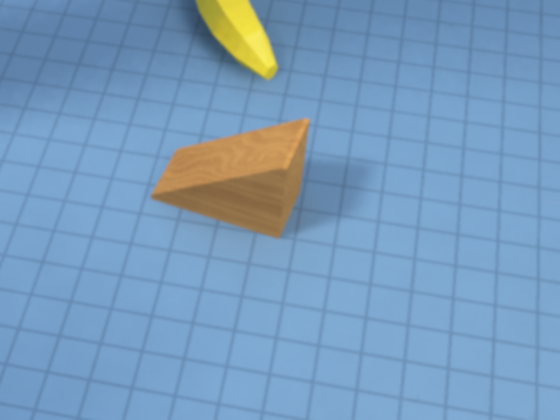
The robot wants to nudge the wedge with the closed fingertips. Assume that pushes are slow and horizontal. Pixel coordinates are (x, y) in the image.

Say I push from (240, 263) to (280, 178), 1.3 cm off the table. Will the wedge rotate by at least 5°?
Yes
